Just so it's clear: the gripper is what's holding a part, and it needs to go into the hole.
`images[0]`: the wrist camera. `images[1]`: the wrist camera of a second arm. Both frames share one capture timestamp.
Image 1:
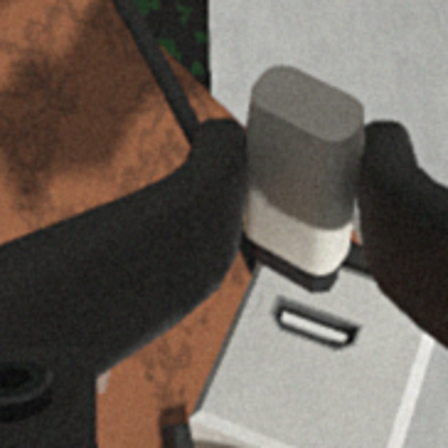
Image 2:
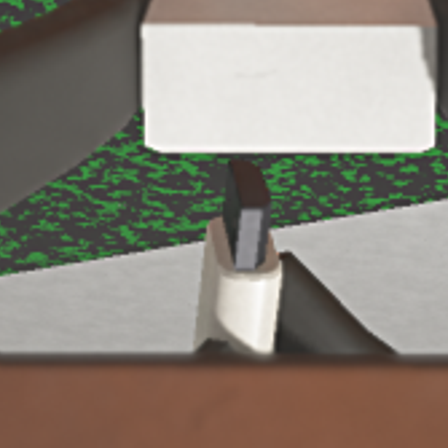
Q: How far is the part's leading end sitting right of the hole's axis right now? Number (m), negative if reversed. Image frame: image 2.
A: -0.0010
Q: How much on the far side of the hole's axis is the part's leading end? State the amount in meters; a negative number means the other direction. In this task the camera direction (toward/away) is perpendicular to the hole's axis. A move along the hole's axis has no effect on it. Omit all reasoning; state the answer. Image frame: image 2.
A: 0.0042
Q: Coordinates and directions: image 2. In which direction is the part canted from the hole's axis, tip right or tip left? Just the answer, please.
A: right
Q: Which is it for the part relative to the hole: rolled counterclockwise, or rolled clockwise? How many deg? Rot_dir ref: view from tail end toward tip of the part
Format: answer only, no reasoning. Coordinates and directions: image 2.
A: clockwise, 11°
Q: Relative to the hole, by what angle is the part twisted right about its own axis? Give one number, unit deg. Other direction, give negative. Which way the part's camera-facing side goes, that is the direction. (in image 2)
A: 11
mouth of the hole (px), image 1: (313, 325)
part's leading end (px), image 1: (292, 269)
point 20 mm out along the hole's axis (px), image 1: (315, 269)
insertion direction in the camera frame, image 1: [0.01, 0.66, 0.75]
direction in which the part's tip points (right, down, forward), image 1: [-0.04, 0.74, 0.67]
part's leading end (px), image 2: (250, 183)
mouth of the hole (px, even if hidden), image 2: (257, 91)
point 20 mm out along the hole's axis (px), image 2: (258, 231)
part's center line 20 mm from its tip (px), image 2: (235, 316)
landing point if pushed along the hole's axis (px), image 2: (250, 78)
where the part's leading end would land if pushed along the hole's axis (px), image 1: (293, 310)
